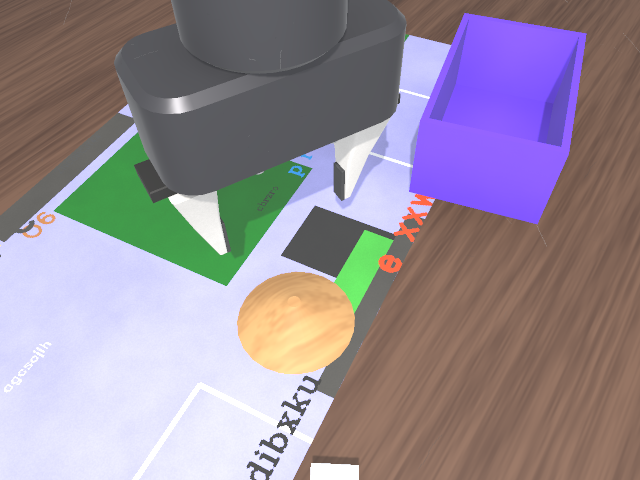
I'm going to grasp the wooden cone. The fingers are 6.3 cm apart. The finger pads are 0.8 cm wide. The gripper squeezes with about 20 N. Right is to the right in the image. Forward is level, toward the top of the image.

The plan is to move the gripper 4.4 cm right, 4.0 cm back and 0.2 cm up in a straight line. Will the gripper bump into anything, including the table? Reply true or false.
false
